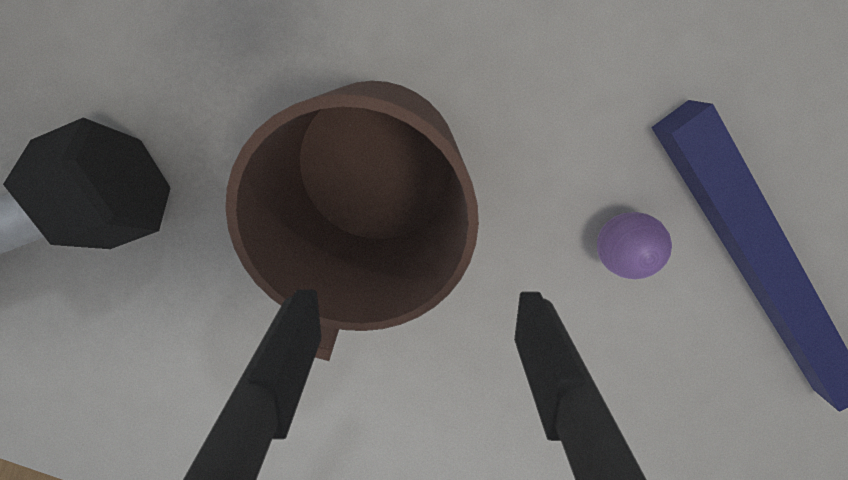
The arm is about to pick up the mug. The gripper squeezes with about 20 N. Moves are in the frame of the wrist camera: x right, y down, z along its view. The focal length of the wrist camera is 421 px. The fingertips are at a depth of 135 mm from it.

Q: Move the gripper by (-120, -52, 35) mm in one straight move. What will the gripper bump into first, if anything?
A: The mug

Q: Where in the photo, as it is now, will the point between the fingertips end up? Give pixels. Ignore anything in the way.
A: (121, 170)

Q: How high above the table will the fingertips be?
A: 49 mm
